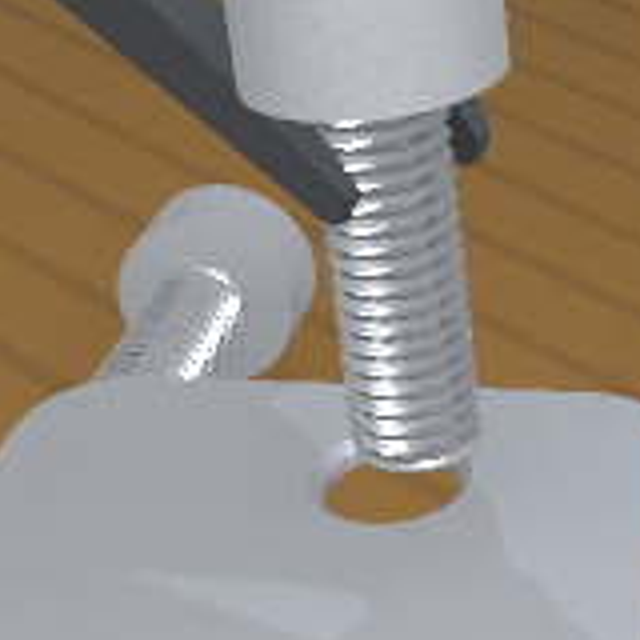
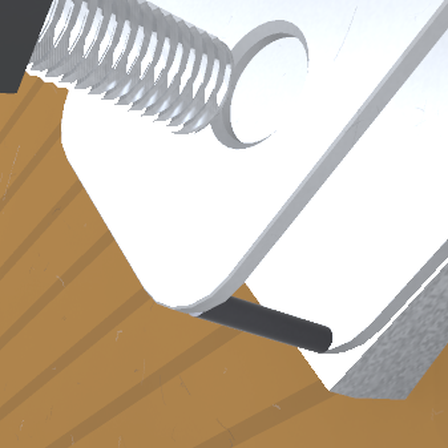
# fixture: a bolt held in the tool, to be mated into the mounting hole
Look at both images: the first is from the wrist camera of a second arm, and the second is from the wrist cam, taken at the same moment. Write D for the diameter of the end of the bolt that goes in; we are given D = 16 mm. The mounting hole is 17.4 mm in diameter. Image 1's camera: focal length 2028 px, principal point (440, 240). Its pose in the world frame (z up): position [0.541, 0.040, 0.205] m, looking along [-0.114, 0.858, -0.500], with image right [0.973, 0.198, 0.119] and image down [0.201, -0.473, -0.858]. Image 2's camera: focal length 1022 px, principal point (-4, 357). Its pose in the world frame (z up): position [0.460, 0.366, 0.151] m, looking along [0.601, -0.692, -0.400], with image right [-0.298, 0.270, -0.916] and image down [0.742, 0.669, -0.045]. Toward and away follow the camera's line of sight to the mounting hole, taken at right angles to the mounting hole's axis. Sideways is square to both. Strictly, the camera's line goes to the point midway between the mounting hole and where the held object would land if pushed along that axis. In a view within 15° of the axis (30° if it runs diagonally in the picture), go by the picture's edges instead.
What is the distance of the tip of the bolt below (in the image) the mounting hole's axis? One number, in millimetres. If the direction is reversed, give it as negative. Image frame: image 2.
4
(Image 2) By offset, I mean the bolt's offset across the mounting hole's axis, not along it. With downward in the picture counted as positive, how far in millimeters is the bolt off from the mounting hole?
+4 mm
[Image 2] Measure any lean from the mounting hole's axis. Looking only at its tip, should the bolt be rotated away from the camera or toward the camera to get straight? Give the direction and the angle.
Toward the camera, 4.1°
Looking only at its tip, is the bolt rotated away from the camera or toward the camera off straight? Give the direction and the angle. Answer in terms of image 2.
Away from the camera, 4.1°
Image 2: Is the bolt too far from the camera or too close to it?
Too far from the camera, by 4 mm.
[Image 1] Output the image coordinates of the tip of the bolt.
(418, 442)
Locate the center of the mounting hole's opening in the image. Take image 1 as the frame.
(389, 475)
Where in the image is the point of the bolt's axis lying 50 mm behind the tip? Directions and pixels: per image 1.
(370, 47)
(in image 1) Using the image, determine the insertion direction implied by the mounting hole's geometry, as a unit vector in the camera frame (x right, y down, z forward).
[0.08, 0.88, 0.47]
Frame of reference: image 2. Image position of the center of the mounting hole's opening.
(256, 85)
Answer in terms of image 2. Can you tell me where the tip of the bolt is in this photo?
(197, 88)
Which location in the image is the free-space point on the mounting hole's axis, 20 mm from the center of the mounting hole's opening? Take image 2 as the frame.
(158, 38)
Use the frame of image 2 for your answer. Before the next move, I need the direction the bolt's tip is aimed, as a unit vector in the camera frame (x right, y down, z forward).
[0.80, 0.17, 0.58]
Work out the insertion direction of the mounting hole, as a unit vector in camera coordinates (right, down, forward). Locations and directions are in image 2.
[0.83, 0.20, 0.52]
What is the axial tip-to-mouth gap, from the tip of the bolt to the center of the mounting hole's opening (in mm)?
7 mm
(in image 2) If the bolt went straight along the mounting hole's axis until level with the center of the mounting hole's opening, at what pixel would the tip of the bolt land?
(229, 102)
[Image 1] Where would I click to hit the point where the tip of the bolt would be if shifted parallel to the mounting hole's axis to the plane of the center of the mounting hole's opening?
(423, 489)
